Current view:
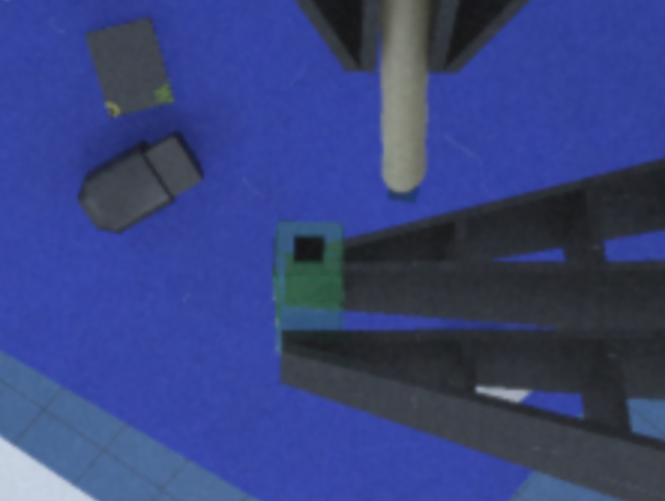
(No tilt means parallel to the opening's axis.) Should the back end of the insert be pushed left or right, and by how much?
Right, 3°
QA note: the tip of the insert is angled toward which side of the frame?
Right
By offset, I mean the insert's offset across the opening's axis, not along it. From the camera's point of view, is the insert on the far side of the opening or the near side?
The far side
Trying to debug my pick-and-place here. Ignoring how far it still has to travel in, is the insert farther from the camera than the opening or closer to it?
Farther
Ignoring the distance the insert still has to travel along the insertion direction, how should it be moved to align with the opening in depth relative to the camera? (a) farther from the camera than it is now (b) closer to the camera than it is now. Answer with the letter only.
b
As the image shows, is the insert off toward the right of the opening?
Yes
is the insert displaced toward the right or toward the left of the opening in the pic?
toward the right
